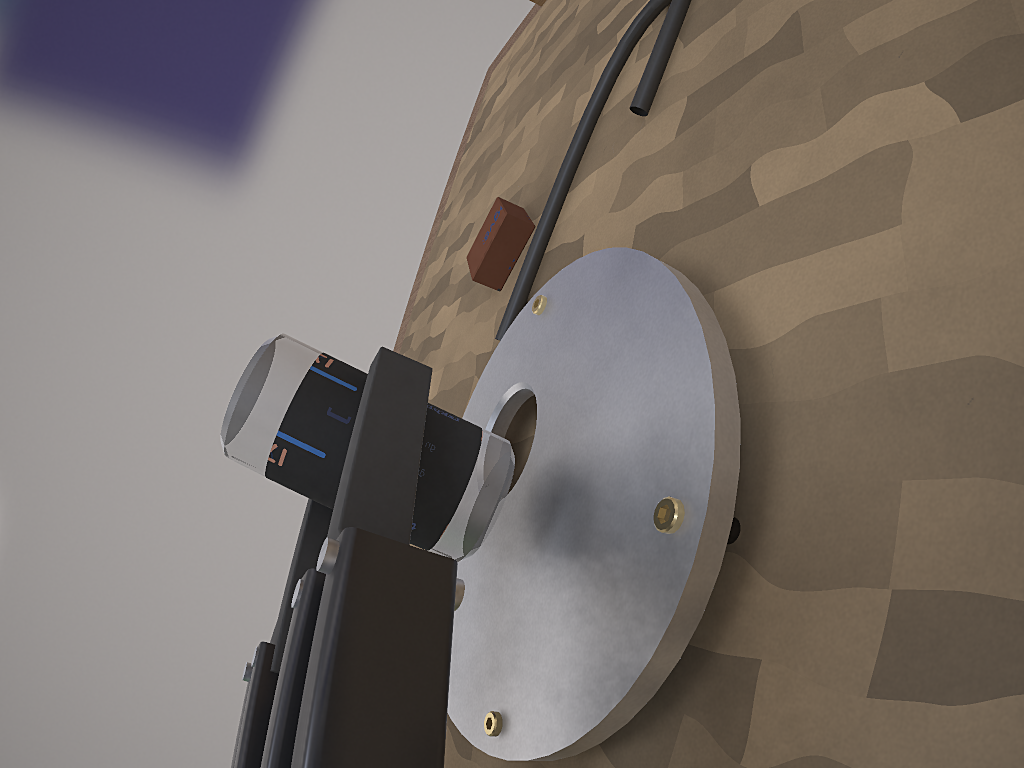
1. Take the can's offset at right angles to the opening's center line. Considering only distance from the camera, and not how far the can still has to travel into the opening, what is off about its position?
It is too close to the camera
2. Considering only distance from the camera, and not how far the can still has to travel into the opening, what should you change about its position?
Move it farther from the camera
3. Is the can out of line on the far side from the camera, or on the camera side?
On the camera side, 23.9 mm.
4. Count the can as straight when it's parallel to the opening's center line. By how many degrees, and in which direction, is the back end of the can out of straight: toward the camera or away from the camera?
10°, away from the camera
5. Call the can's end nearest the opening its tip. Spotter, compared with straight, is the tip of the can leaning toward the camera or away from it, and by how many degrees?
Toward the camera, 10°
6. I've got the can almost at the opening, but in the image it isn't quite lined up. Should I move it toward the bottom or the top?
top
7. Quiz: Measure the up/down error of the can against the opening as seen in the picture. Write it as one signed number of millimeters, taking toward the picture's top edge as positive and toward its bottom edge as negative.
-16.0 mm
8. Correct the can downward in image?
No
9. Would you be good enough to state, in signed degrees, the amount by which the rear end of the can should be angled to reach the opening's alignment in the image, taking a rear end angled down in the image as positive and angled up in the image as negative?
+8°
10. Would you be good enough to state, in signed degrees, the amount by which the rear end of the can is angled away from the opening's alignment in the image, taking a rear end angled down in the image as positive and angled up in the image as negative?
-8°
